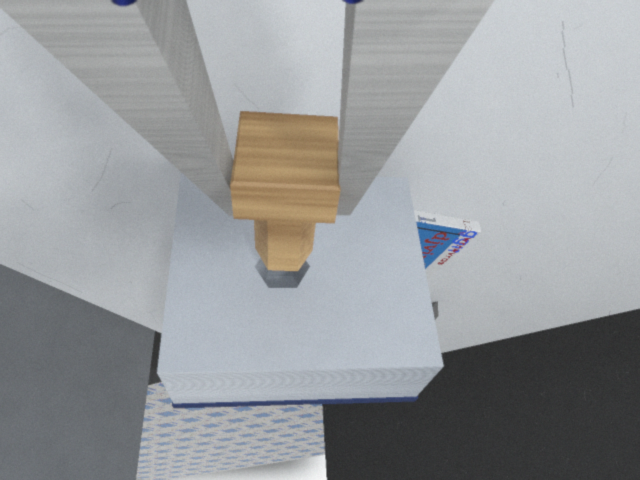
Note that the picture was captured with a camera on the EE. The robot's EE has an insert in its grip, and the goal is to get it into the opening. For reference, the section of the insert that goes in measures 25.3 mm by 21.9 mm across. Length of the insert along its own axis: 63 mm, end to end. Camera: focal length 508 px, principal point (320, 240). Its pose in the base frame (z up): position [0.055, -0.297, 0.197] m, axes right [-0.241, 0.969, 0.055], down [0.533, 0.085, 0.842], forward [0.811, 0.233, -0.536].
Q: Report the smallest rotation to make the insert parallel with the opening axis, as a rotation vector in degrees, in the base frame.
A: [0, 2, -1]

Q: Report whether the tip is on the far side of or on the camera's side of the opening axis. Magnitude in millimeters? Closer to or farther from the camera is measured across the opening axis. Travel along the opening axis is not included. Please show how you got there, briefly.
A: Tip at (283, 250), opening at (282, 266)
Gap along the axis ≈ 13.7 mm
Pushed straight in, it lands at (282, 265)
Its miss has a component of 0.4 px away from the camera
Scale that way ≈ 1.88 px/mm
Offset = 0.4 / 1.88 = 0.2 mm
=> far side, 0.2 mm

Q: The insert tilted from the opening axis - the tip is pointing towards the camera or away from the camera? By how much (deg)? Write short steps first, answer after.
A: Tip at (283, 250)
50 mm back along its center line: (286, 173)
If it were straight, that would be at (289, 177)
The difference has a component of 4.4 px away from the camera
At about 2.15 px/mm, that's 4.4 / 2.15 = 2.0 mm
Its tail end leans asin(2.0 / 50) = 2° that way, so its tip points towards the camera
=> towards, 2°

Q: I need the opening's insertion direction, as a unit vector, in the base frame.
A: [0.99, 0.15, 0.00]

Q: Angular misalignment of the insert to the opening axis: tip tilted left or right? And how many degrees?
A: right, 1°

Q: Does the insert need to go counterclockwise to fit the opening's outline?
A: Yes

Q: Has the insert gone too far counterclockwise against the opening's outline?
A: No

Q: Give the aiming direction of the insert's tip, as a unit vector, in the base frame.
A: [0.99, 0.16, 0.04]

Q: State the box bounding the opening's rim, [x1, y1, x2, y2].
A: [255, 245, 308, 287]

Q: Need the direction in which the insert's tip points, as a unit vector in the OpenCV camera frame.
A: [-0.08, 0.57, 0.81]
